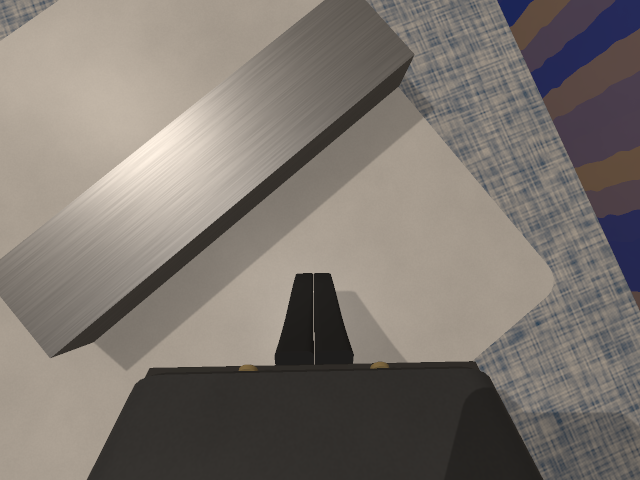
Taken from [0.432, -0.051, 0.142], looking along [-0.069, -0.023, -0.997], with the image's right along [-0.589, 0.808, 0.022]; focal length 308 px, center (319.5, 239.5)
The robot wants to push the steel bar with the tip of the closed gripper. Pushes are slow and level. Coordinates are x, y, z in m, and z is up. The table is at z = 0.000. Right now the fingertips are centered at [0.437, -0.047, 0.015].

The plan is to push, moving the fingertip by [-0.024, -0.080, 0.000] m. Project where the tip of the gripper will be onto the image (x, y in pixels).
[194, 116]

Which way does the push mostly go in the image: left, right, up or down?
up

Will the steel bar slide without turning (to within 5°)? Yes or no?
No

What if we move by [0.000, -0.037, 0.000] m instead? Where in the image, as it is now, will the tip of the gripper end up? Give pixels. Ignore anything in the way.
[240, 222]

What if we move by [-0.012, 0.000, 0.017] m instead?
[333, 252]
